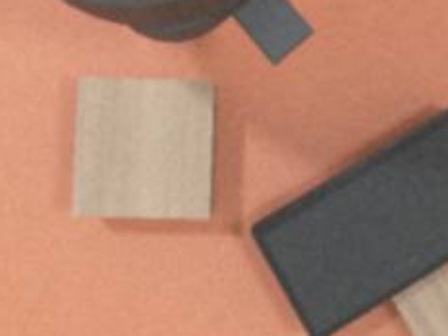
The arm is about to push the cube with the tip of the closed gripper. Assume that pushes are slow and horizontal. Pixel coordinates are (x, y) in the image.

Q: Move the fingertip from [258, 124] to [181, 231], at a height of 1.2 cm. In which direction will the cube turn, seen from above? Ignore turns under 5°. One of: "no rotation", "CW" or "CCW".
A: CW
